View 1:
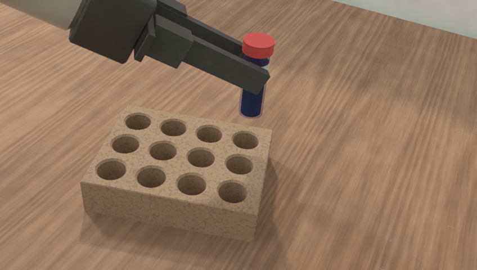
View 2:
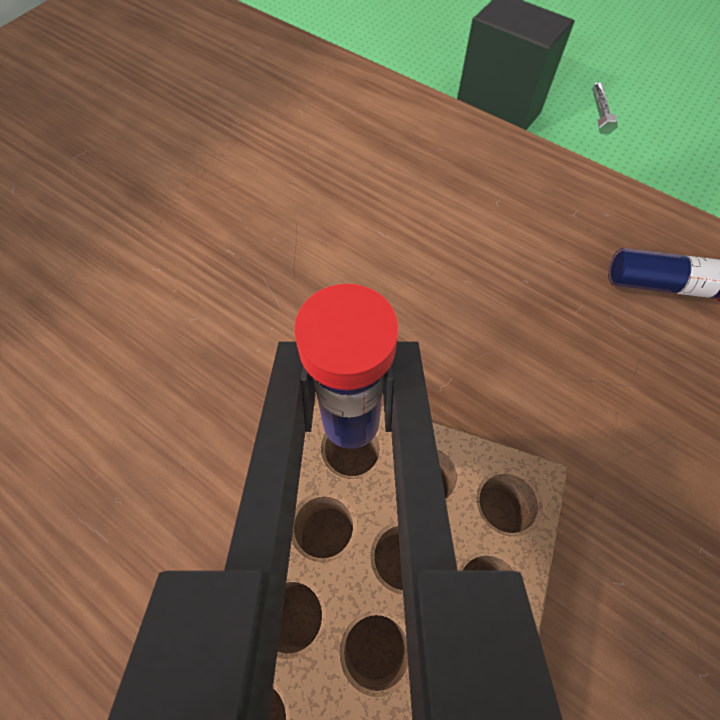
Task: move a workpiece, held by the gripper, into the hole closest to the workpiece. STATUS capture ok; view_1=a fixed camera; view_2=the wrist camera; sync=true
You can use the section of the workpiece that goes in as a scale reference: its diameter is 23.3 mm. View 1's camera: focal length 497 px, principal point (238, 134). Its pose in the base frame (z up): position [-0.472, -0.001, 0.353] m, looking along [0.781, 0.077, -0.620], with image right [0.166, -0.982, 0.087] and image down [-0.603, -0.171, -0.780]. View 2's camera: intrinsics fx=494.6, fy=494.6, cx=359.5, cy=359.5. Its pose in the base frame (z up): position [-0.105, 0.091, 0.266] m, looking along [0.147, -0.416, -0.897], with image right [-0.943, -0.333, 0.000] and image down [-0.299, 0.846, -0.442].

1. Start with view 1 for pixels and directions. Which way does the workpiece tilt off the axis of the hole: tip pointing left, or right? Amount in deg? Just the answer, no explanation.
0°
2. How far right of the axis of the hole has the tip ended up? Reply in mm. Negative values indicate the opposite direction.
1
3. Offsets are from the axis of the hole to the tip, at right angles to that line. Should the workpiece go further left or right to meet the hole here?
left
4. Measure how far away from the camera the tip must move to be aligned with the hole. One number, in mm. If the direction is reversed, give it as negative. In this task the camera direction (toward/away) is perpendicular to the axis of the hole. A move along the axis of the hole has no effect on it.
0
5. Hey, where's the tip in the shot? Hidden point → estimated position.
(250, 112)
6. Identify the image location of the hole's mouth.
(246, 139)
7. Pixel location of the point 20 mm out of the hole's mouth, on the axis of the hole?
(247, 124)
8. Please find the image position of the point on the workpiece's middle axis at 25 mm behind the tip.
(252, 91)
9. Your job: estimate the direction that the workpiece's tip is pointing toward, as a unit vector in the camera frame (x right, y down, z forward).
[-0.08, 0.78, 0.62]
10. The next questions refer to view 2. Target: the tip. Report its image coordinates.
(351, 421)
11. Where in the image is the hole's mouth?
(352, 447)
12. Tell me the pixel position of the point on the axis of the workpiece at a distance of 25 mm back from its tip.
(350, 399)
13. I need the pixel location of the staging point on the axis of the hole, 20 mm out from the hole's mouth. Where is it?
(351, 434)
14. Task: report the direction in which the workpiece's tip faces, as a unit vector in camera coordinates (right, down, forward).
[0.00, 0.44, 0.90]
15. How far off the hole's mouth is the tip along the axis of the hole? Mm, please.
34 mm
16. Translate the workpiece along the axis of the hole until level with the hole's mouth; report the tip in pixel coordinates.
(352, 445)
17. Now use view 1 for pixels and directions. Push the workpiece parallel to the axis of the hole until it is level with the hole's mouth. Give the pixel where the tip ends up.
(246, 139)
